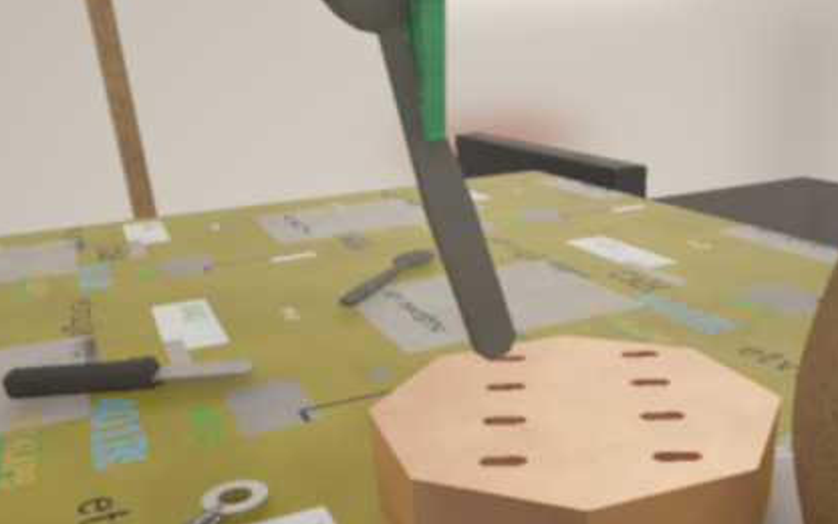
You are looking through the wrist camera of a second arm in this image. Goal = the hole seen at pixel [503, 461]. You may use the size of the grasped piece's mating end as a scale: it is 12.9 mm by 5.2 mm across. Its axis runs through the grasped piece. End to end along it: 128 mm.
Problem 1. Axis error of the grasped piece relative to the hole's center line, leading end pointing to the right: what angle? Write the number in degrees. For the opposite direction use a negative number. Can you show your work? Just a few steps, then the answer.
Leading end at (498, 354)
50 mm back along its center line: (440, 183)
If it were straight, that would be at (490, 168)
The difference has a component of 49.6 px to the left
At about 4.0 px/mm, that's 49.6 / 4.0 = 12.4 mm
Its tail end leans asin(12.4 / 50) = 14° that way, so its leading end points to the right
Answer: 14
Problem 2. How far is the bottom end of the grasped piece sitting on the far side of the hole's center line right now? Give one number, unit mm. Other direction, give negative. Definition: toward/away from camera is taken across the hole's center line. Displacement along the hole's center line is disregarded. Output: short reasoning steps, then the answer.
Leading end at (498, 354), hole at (503, 461)
Gap along the axis ≈ 27.8 mm
Pushed straight in, it lands at (502, 443)
Its miss has a component of 17.4 px further from the camera
Scale that way ≈ 1.59 px/mm
Offset = 17.4 / 1.59 = 10.9 mm
Answer: 10.9
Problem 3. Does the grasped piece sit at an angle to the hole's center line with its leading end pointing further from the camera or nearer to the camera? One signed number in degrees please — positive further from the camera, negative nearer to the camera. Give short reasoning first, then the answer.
If it were straight, the grasped piece would be seen about 70° from end-on
It's seen about 63° from end-on
Its tail end leans 70 - 63 = 7° nearer to the camera, so its leading end points further from the camera
Answer: 7
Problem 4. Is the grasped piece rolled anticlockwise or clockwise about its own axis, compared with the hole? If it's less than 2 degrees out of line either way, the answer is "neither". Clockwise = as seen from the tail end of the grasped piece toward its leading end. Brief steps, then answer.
Across its leading end, its midline runs from (486, 359) to (511, 348)
Matched to the hole, that would run from (485, 357) to (512, 350)
So it's rolled about 20° anticlockwise
Answer: anticlockwise
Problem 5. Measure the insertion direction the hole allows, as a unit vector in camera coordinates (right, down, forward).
[0.05, 0.91, 0.42]
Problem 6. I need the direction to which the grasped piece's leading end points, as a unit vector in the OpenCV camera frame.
[0.29, 0.80, 0.52]
